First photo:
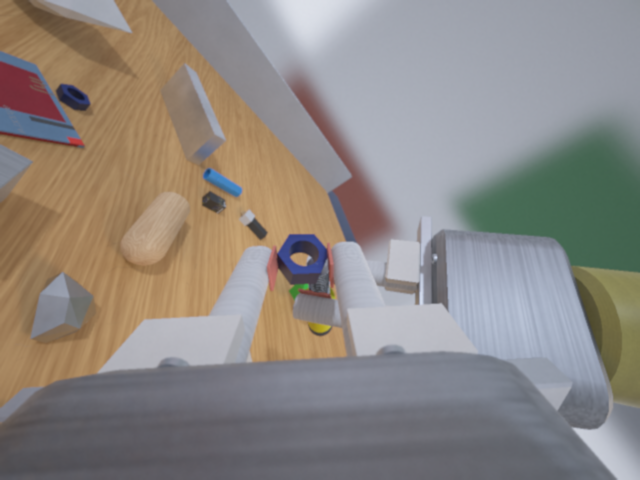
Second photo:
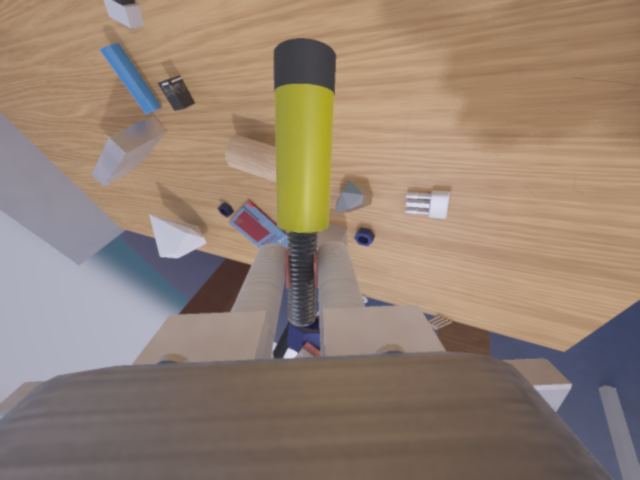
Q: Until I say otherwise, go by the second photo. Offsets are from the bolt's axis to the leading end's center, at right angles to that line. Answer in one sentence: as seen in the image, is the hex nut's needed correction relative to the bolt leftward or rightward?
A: Its needed correction is leftward.
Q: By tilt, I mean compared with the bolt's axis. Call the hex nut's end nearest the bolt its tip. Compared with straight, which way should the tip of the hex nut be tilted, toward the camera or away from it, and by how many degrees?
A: Toward the camera, 11°
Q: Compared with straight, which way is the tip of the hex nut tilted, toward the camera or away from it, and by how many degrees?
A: Away from the camera, 11°
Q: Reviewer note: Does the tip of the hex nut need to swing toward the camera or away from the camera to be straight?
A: The tip needs to swing 11° toward the camera.
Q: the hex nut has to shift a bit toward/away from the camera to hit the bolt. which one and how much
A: toward, 6.5 mm
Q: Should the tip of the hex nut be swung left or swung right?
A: It should be swung left.
